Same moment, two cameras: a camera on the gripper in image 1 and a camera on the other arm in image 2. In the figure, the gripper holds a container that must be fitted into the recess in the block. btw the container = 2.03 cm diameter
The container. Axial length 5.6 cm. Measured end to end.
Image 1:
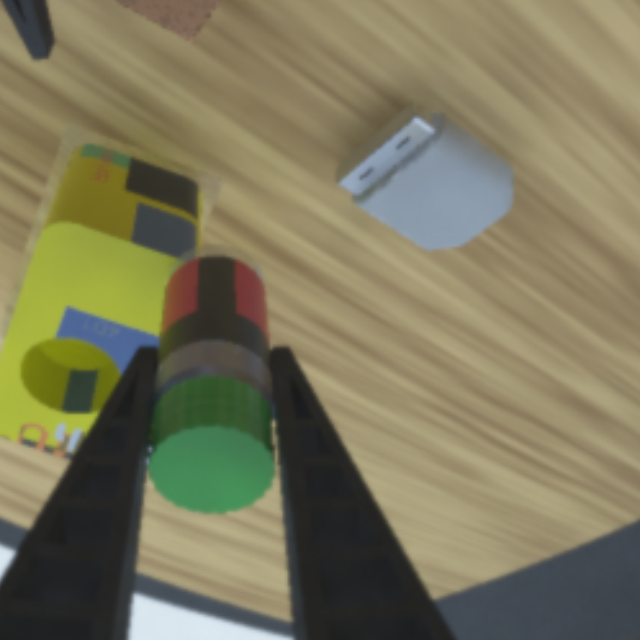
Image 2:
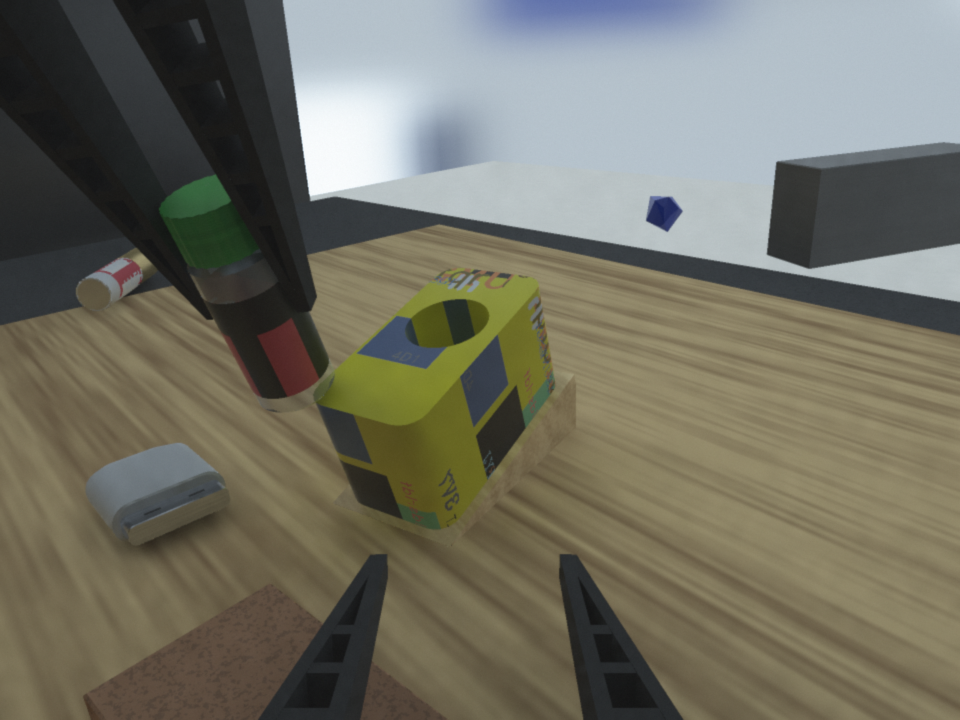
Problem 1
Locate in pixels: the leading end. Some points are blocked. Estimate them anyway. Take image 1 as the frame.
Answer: [215, 282]

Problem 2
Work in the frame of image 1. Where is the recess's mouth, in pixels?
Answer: [70, 377]

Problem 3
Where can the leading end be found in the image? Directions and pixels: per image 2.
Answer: [298, 390]

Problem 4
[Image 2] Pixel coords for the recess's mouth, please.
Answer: [446, 322]

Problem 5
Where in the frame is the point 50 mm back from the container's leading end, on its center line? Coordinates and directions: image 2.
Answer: [215, 217]

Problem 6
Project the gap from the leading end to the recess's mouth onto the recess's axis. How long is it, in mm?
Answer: 1.6 mm

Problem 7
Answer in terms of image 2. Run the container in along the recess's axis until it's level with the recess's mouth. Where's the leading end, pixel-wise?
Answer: [300, 394]

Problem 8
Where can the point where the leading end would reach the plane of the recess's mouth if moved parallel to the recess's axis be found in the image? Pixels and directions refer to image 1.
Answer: [215, 278]

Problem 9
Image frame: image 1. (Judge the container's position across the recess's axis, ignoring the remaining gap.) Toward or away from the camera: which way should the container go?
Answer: Away from the camera

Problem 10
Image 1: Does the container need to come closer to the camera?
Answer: No.

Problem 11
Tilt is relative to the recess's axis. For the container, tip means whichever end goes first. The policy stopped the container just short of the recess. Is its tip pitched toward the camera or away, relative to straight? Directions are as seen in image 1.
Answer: Its tip is pitched away from the camera.

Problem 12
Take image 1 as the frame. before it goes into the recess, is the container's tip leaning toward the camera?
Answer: no

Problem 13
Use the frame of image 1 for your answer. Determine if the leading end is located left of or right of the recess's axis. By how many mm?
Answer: Right, 28.5 mm

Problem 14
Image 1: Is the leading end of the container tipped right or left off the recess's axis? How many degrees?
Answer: Right, 1°

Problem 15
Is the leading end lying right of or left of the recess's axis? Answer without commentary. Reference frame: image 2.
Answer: Left

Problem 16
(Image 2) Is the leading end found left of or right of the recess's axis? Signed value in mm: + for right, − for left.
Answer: -42.5
